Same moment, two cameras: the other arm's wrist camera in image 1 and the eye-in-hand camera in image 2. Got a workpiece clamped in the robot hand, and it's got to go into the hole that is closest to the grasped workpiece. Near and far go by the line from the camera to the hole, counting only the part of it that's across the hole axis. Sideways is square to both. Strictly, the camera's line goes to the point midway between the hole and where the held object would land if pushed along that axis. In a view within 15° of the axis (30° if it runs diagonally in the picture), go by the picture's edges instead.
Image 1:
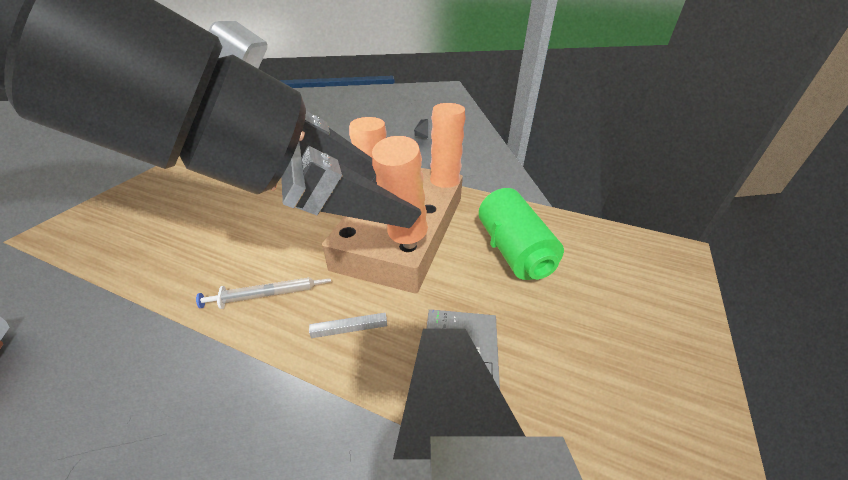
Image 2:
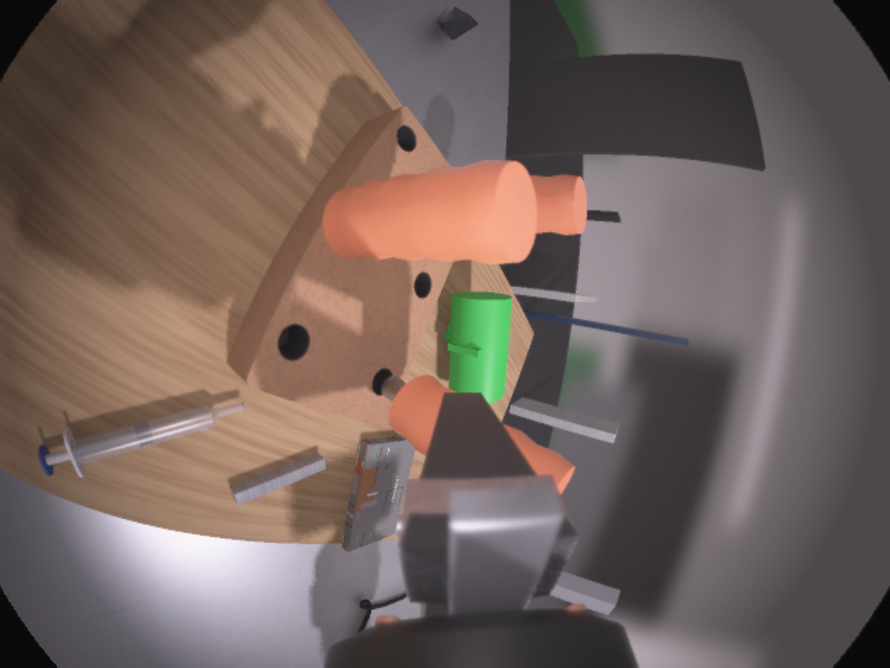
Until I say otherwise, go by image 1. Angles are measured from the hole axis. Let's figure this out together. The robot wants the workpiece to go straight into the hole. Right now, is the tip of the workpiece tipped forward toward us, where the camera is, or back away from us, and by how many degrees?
Back away from us, 11 degrees.
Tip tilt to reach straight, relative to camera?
11° toward the camera.
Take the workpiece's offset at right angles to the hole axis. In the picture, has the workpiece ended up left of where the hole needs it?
No
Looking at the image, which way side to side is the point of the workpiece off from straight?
Right
